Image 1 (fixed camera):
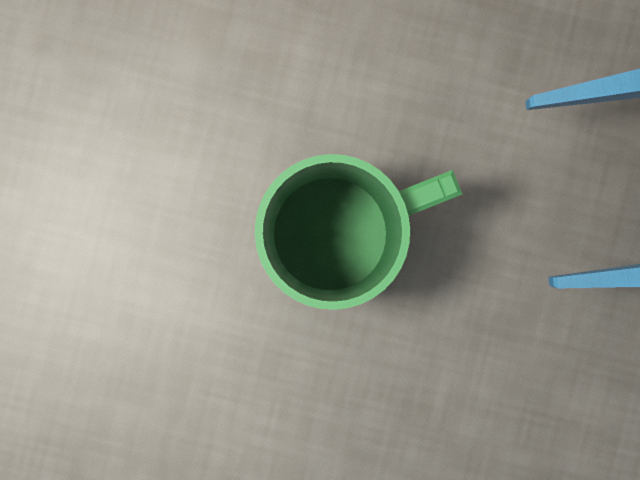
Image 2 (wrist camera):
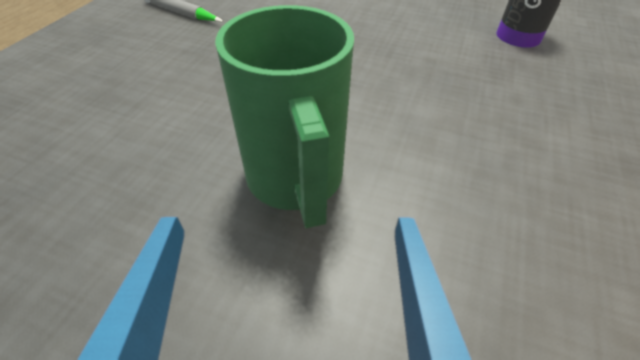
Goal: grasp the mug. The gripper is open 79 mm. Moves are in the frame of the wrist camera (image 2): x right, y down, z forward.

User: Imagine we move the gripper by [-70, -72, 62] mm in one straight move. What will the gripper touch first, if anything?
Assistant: The mug

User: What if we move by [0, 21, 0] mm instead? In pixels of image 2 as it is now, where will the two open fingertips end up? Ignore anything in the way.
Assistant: [181, 280] and [396, 280]

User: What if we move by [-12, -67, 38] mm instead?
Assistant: [186, 72] and [354, 72]
